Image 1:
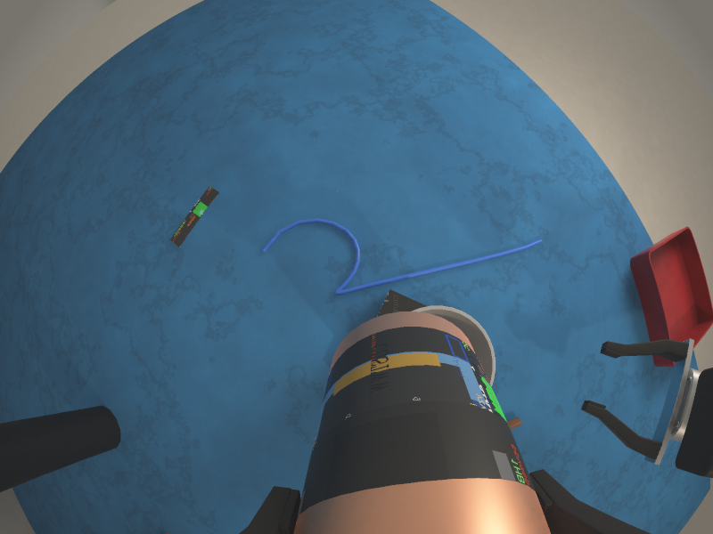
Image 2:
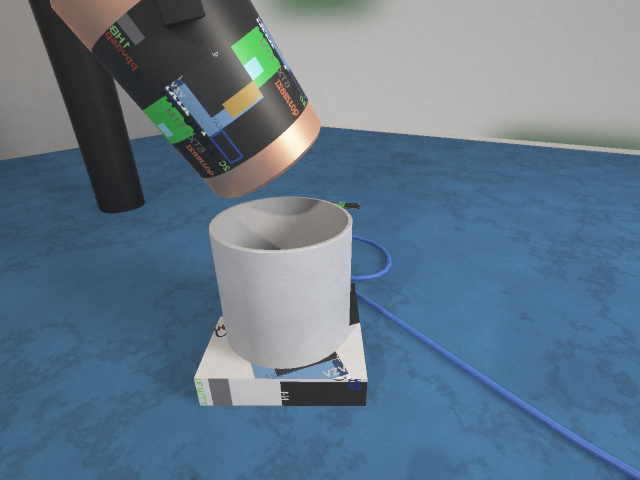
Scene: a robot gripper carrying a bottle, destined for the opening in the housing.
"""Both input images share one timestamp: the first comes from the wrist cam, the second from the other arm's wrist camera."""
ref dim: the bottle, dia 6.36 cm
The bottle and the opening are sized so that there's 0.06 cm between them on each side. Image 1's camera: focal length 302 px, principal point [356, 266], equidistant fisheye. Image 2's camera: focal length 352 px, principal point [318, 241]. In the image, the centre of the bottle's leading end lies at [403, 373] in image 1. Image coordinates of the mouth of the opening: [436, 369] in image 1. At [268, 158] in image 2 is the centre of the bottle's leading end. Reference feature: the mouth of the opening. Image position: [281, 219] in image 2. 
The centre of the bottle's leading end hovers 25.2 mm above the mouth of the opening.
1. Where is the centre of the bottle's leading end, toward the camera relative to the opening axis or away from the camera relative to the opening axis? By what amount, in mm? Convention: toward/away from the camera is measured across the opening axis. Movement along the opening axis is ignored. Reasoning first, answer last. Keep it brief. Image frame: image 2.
Image 2: leading end at [268, 158], opening at [281, 219]
Image 1: leading end at [403, 373], opening at [436, 369]
Let g be the gap along the axis, d the offset away from image 2's camera, and s the offset to the right in image 2
s ≈ -4.2 mm
In image 2 it looks 31.1 mm out along the axis: 0.92 g + 0.38 d + 0.01 s = 31.1
In image 1 it looks -12.7 mm out along the axis: 0.26 g - 0.95 d - 0.15 s = -12.7
Solving: g = 25.2 mm, d = 20.9 mm
So: 20.9 mm away
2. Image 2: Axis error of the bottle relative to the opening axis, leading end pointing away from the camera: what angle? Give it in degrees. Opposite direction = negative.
8
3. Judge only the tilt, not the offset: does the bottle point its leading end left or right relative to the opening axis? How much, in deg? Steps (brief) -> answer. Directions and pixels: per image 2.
Leading end at [268, 158]
50 mm back along its center line: [201, 65]
If it were straight, that would be at [260, 45]
The difference has a component of 59.6 px left
At about 2.33 px/mm, that's 59.6 / 2.33 = 25.6 mm
Its rear end leans asin(25.6 / 50) = 31° that way, so its leading end points right
So: 31 deg right
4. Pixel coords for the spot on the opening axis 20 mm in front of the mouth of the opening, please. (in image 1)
[446, 373]
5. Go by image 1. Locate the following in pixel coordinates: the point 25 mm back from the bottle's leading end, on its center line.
[408, 413]
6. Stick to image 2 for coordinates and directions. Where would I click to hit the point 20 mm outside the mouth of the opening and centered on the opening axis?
[279, 179]
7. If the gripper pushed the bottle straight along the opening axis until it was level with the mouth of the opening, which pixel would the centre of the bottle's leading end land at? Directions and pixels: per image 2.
[272, 205]
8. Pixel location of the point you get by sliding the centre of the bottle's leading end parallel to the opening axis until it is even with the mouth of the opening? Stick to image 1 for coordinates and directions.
[397, 367]
